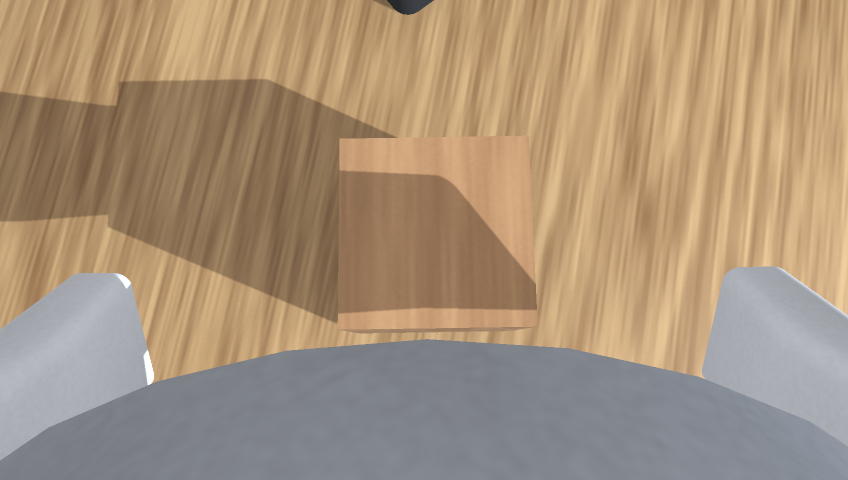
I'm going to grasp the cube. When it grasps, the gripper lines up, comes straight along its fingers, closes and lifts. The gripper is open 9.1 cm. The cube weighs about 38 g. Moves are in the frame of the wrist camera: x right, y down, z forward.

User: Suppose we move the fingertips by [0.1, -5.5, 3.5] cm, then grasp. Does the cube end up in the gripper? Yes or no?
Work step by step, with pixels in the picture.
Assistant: Open fingertips: [223, 55] and [637, 51]
Their height above the table: 3.8 cm
Way in: clear.
Between the pads: nothing. They close 0.5 cm to the side of it.
Answer: No
